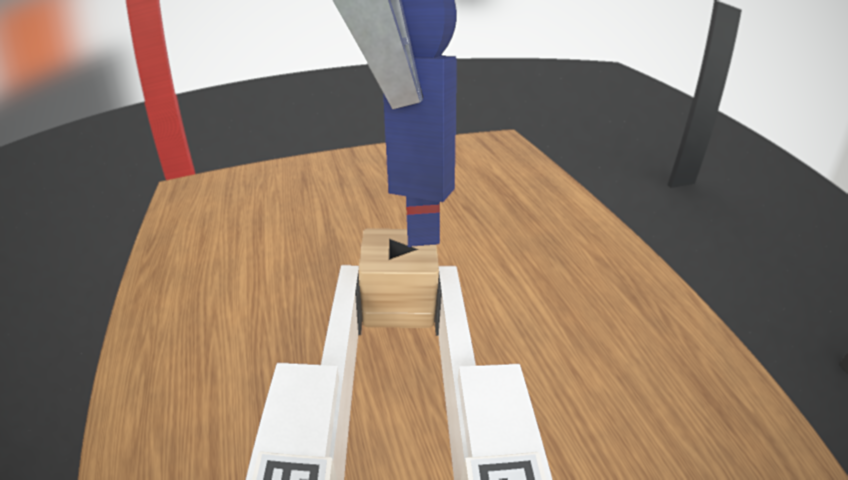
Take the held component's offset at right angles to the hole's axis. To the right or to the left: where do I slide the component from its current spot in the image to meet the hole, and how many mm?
To the left, 8.5 mm
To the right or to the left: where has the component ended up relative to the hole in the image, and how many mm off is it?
To the right, 8.5 mm
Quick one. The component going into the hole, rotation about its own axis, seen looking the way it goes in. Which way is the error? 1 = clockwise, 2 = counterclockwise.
1
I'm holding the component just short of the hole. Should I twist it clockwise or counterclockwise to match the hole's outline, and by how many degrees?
Counterclockwise, 25 degrees.
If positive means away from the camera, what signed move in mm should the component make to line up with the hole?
+3.7 mm
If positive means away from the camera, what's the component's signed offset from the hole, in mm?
-3.7 mm
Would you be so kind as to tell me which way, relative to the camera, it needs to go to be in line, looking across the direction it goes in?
Away from the camera
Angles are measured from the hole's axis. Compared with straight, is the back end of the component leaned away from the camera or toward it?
Away from the camera
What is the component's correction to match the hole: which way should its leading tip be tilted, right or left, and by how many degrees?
Left, 3 degrees
